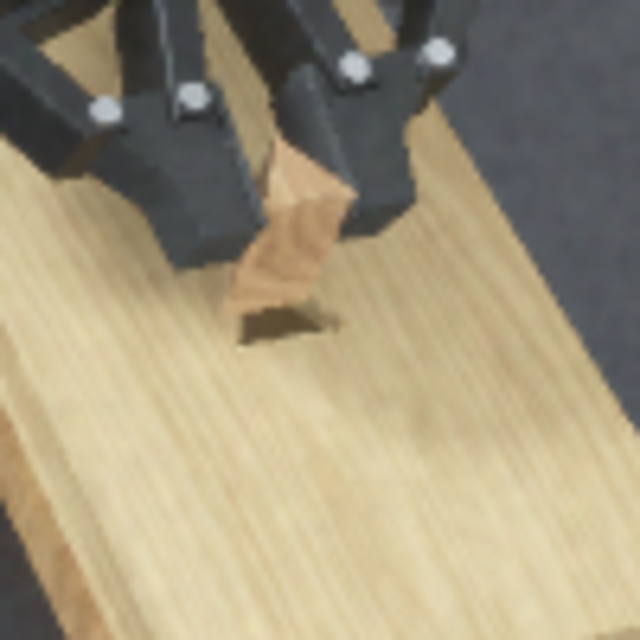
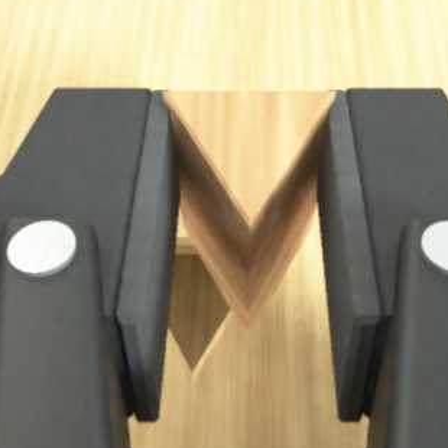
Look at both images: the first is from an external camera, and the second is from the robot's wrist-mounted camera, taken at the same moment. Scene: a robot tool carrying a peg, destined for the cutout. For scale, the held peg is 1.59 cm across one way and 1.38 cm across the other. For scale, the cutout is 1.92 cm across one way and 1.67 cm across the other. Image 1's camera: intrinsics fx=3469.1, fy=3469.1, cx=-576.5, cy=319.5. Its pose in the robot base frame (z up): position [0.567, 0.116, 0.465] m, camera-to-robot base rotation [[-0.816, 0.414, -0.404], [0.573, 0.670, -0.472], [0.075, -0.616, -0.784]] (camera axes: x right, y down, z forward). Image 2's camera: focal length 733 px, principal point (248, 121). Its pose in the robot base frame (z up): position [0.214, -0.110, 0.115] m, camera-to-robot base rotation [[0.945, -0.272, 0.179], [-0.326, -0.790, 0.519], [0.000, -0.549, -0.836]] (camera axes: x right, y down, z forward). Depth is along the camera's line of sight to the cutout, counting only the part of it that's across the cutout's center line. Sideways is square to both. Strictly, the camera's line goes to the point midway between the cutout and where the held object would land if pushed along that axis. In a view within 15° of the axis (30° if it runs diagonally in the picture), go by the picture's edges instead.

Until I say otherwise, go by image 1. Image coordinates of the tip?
(251, 288)

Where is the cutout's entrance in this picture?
(277, 307)

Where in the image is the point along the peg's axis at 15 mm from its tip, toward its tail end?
(276, 231)

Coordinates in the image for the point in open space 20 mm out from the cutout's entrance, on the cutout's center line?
(310, 231)

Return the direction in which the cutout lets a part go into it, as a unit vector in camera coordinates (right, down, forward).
[-0.08, 0.62, 0.78]

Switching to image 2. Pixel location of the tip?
(247, 262)

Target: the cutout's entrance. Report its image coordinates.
(195, 282)

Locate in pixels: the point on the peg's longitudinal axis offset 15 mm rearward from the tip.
(248, 203)

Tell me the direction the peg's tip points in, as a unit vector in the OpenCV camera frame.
[-0.01, 0.56, 0.83]

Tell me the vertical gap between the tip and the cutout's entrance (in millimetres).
6.9

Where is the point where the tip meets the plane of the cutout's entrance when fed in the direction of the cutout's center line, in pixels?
(247, 283)

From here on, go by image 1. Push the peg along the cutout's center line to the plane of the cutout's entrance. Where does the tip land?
(240, 314)

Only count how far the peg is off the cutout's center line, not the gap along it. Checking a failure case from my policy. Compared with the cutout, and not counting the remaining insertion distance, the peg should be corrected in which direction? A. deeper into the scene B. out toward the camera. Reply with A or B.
A

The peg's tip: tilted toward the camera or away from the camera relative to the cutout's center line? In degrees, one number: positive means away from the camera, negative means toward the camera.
+1

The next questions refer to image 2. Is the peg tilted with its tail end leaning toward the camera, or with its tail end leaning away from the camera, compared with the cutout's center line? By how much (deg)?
1° away
